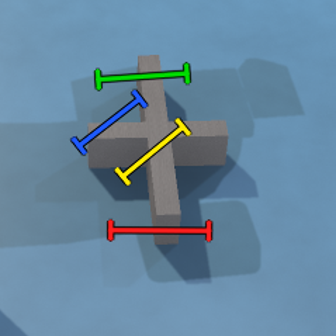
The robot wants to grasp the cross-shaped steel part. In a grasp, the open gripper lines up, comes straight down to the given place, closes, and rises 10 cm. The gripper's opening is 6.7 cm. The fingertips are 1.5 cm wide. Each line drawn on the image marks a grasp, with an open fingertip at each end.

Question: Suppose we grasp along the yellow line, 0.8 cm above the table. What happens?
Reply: It's held firmly, and lifts cleanly.
